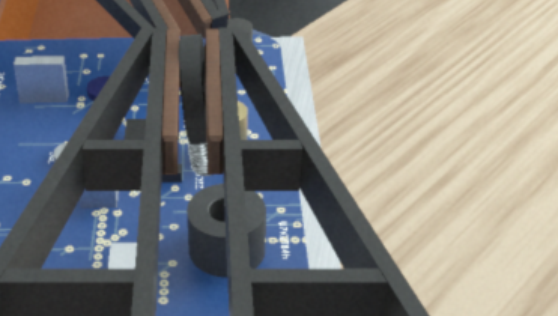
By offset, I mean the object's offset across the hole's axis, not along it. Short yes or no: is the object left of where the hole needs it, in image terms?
Yes

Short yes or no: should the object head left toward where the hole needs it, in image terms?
No

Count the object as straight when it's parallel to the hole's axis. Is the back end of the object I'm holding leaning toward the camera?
Yes.

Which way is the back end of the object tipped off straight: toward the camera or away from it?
The back end is tipped toward the camera.

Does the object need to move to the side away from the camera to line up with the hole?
No

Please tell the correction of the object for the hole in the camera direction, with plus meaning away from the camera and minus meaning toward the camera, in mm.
-2.9 mm

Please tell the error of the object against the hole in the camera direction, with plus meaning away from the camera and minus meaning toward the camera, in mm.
+2.9 mm

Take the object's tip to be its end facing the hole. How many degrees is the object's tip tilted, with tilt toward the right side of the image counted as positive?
5°
